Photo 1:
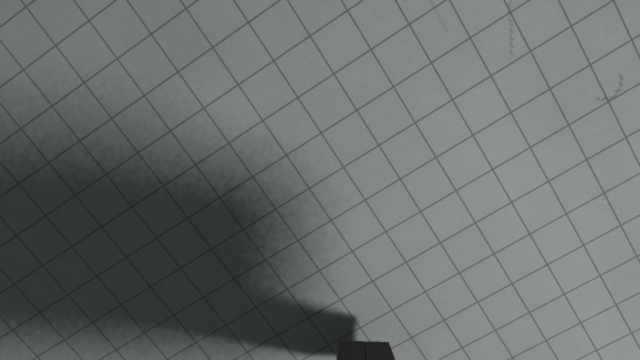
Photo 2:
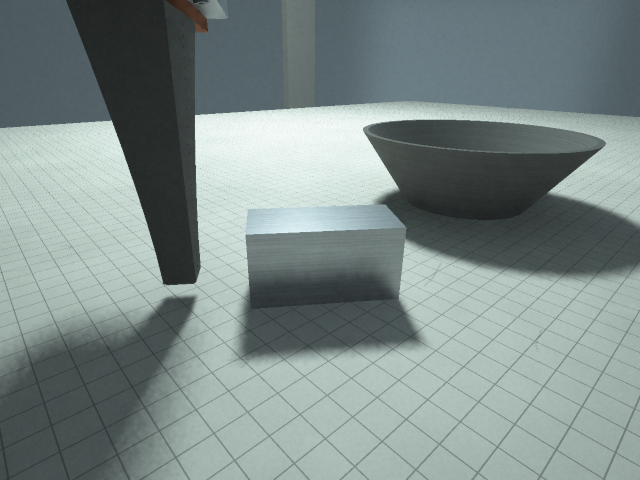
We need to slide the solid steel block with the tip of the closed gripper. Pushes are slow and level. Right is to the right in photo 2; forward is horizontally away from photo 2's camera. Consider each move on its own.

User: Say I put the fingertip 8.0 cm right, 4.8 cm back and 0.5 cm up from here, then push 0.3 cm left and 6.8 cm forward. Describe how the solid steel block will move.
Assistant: It slides, and turns counterclockwise by about 45° (seen from above).

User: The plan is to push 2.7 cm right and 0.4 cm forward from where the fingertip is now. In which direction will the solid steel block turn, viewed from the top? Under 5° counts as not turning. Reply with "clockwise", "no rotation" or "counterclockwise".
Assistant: no rotation

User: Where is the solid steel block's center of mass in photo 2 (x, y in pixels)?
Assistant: (322, 253)

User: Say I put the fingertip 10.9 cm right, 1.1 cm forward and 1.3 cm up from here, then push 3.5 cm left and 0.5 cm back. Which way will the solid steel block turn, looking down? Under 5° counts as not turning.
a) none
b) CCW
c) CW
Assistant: a

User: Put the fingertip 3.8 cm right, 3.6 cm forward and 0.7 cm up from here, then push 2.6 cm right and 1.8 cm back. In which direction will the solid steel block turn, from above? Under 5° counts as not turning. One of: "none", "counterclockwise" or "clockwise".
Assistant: clockwise

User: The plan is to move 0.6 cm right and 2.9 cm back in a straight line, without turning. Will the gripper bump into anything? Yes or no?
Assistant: No

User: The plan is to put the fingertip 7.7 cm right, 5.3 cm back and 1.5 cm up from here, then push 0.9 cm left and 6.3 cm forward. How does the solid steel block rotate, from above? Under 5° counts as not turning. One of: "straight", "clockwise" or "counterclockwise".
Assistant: counterclockwise

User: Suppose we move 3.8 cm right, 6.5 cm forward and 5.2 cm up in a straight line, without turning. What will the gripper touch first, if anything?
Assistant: Nothing
